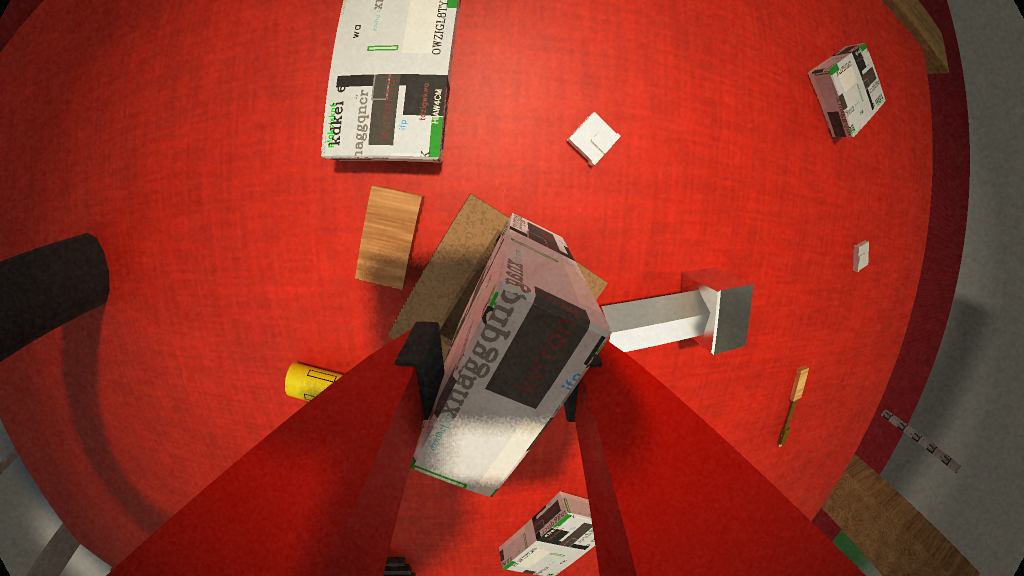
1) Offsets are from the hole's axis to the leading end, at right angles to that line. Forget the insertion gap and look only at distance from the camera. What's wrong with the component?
Too close to the camera.
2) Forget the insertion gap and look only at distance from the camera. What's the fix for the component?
Move it away from the camera.
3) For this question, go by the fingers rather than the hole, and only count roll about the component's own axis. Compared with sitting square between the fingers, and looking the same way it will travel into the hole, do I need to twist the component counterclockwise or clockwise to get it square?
counterclockwise
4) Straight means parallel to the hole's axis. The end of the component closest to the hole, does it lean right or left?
It leans right.
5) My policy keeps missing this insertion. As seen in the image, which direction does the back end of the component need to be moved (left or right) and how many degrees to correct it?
Right, 9 degrees
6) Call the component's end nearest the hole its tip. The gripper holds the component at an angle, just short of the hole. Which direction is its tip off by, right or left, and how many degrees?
Right, 9 degrees
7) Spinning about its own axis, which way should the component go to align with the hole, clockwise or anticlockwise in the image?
It should go clockwise.
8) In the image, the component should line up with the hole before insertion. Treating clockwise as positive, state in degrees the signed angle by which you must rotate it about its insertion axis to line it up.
+7°
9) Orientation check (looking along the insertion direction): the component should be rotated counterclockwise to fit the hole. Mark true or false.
False
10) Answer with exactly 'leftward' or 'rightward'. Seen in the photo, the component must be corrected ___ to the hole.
leftward
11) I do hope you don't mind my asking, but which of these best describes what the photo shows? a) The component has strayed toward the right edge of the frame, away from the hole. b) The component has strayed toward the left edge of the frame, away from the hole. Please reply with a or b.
a
